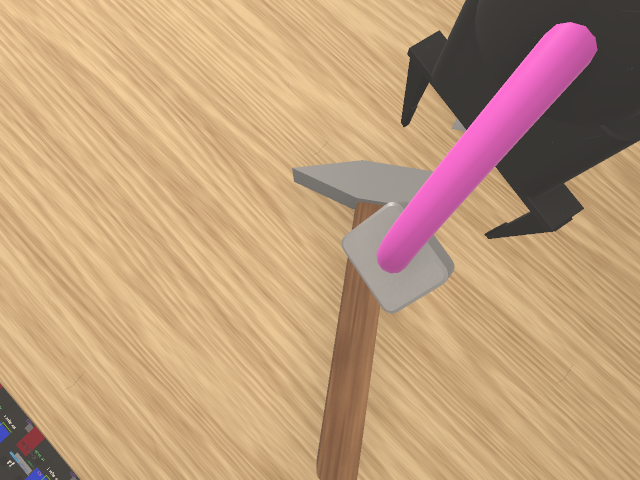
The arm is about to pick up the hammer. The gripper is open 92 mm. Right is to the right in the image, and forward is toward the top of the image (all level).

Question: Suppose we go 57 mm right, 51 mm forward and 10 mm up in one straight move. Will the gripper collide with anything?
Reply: No
